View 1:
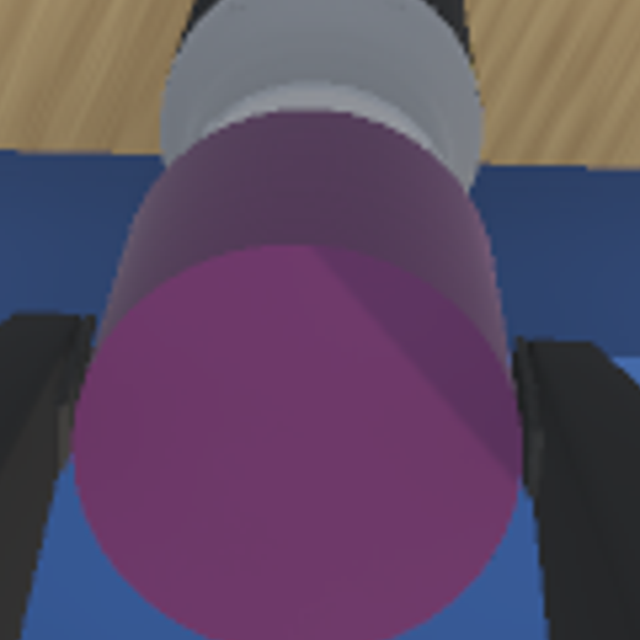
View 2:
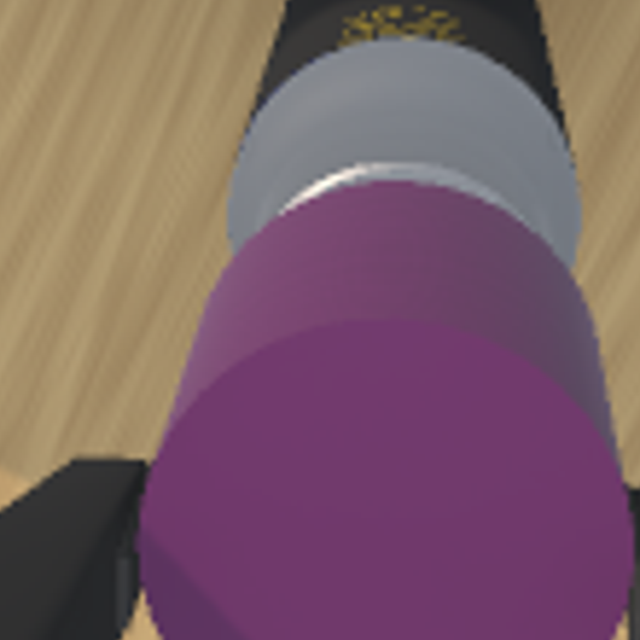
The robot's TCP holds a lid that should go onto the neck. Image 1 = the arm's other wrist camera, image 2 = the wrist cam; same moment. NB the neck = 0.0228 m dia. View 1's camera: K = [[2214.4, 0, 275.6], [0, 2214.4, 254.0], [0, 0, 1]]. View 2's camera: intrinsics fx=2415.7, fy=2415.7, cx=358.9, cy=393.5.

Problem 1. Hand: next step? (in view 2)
It's lined up and straight, so push it straight on.
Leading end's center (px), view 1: (307, 287)
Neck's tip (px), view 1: (312, 224)
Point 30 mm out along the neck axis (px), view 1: (300, 369)
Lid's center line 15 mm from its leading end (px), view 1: (302, 365)
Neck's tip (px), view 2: (399, 318)
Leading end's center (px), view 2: (396, 378)
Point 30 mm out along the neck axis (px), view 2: (392, 471)
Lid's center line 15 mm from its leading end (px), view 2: (391, 459)
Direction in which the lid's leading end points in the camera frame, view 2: [0.04, -0.33, 0.94]
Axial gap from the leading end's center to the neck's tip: 0.0136 m
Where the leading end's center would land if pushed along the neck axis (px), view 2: (399, 316)
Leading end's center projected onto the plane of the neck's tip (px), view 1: (312, 227)
